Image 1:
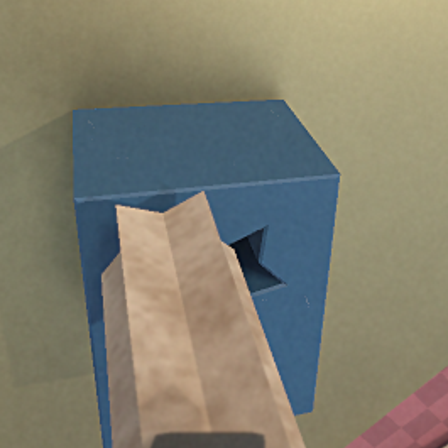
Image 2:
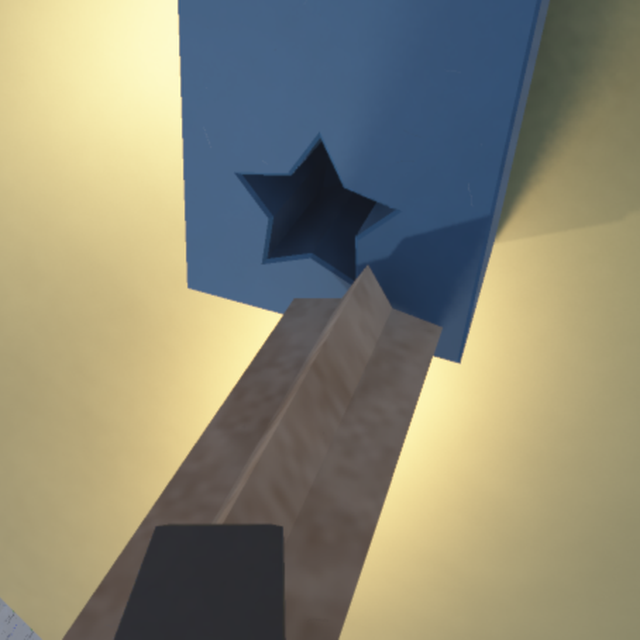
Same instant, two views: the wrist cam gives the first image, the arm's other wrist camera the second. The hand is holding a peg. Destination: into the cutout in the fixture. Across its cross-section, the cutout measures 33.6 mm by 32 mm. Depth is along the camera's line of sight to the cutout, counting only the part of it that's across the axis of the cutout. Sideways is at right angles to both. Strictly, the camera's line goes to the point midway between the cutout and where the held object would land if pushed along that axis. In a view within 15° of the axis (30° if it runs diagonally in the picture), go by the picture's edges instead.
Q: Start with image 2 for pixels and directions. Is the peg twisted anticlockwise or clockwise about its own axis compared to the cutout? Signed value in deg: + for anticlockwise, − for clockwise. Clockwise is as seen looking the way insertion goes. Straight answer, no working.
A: 5

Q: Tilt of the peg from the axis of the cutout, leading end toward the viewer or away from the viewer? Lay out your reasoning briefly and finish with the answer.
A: Leading end at (365, 332)
30 mm back along its center line: (317, 432)
If it were straight, that would be at (316, 435)
The difference has a component of 3.3 px toward the viewer
At about 3.92 px/mm, that's 3.3 / 3.92 = 0.8 mm
Its back end leans asin(0.8 / 30) = 2° that way, so its leading end points away from the viewer
Final answer: Away

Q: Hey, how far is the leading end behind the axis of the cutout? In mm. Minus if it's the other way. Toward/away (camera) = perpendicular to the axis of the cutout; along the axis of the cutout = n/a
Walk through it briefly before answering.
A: Image 2: leading end at (365, 332), cutout at (313, 216)
Image 1: leading end at (167, 245), cutout at (225, 277)
Let g be the gap along the axis, d the offset away from image 2's camera, and s the offset to the right in image 2
s ≈ 21.7 mm
In image 2 it looks 13.0 mm out along the axis: 0.57 g + 0.81 d - 0.1 s = 13.0
In image 1 it looks -11.8 mm out along the axis: 0.64 g - 0.62 d - 0.45 s = -11.8
Solving: g = 8.9 mm, d = 12.5 mm
Final answer: 12.5

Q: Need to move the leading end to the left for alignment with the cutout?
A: Yes
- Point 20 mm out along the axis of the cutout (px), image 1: (242, 327)
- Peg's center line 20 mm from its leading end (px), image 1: (179, 301)
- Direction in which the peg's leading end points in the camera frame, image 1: [-0.31, -0.50, 0.81]
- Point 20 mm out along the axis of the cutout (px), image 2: (276, 265)
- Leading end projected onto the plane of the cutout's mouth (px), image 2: (377, 308)
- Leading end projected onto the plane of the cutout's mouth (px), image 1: (162, 224)
